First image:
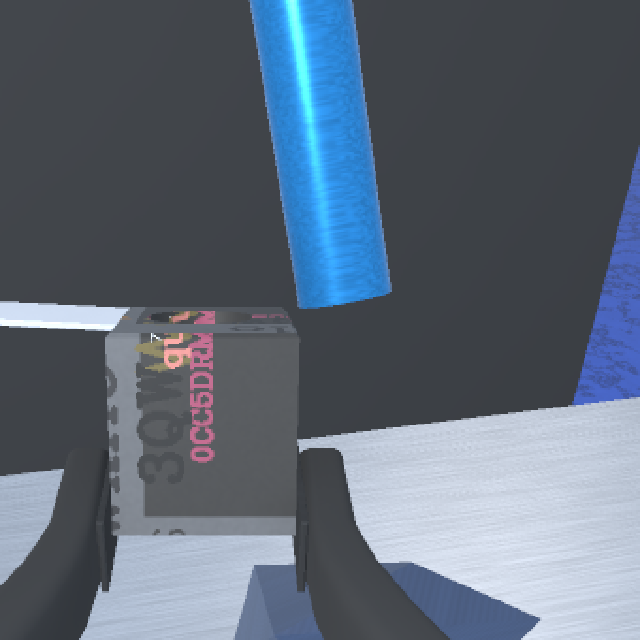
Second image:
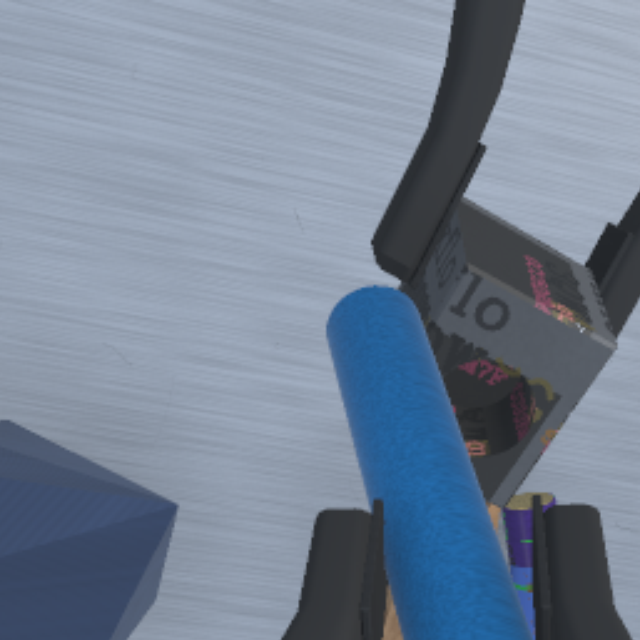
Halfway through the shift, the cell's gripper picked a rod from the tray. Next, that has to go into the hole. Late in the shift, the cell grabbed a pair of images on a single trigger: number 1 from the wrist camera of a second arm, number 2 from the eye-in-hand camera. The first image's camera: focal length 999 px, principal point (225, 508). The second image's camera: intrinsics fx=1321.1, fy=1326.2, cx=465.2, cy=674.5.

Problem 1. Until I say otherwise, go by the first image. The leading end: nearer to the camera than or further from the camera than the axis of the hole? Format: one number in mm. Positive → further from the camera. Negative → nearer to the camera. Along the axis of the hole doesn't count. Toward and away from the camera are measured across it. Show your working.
The first image: leading end at (344, 298), hole at (200, 316)
The second image: leading end at (373, 329), hole at (482, 409)
Let g be the gap along the axis, d the offset away from the first image's camera, and s the offset to the right in the first image
s ≈ 17.7 mm
In the first image it looks 2.1 mm out along the axis: 0.99 g + 0.12 d - 0.01 s = 2.1
In the second image it looks -11.0 mm across the axis (right is positive): -0.67 d - 0.74 s = -11.0
Solving: g = 2.7 mm, d = -3.1 mm
Answer: -3.1
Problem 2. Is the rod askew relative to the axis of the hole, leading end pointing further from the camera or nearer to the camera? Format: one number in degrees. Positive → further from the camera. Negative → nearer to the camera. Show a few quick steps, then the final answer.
If it were straight, the rod would be seen about 84° from end-on
It's seen about 85° from end-on
Its back end leans 85 - 84 = 1° further from the camera, so its leading end points nearer to the camera
Answer: -1
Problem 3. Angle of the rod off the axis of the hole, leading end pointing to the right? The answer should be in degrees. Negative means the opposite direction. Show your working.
Leading end at (344, 298)
30 mm back along its center line: (305, 32)
If it were straight, that would be at (354, 26)
The difference has a component of 48.4 px to the left
At about 8.92 px/mm, that's 48.4 / 8.92 = 5.4 mm
Its back end leans asin(5.4 / 30) = 10° that way, so its leading end points to the right
Answer: +10
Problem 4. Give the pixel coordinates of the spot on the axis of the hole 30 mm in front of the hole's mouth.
(198, 56)
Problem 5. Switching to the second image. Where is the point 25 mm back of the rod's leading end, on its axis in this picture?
(412, 457)
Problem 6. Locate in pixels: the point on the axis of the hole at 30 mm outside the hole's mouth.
(504, 544)
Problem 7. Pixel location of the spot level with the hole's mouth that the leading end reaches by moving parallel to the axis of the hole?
(373, 319)
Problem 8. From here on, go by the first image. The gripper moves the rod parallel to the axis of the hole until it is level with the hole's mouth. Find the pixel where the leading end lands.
(343, 320)
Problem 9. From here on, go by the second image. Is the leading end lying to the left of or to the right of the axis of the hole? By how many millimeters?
12.0 mm left
